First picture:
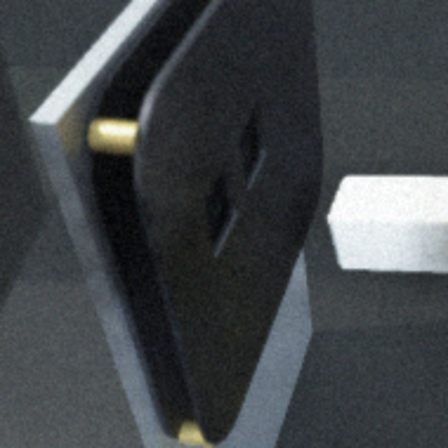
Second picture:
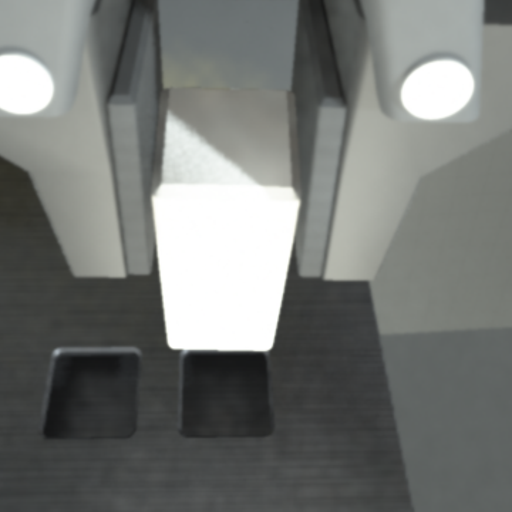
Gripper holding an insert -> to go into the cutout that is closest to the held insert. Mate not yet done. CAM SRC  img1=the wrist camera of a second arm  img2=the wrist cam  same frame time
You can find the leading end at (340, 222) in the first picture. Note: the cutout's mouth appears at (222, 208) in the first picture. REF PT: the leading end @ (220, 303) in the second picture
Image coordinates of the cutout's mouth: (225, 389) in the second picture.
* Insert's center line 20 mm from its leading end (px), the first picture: (440, 224)
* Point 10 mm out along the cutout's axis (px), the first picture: (269, 214)
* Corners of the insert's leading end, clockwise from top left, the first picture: (342, 181), (351, 225), (338, 263), (328, 218)
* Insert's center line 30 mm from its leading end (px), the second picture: (225, 177)
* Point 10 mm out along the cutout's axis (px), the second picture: (226, 359)
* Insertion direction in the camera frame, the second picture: [-0.02, 0.71, 0.70]
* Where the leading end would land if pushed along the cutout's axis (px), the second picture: (219, 384)
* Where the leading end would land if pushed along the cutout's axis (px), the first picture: (224, 208)

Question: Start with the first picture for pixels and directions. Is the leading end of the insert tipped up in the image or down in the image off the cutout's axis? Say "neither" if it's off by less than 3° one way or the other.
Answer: Down

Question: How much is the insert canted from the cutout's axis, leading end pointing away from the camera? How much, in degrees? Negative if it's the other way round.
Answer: +5

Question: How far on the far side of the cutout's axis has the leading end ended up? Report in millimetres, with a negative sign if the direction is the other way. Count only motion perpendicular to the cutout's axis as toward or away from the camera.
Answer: +1

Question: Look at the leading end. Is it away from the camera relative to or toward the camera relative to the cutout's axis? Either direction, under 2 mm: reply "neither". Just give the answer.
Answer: neither

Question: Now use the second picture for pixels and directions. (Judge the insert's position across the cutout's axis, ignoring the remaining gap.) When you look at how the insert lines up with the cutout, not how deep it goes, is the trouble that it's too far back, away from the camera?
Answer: Yes

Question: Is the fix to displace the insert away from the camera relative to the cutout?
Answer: No
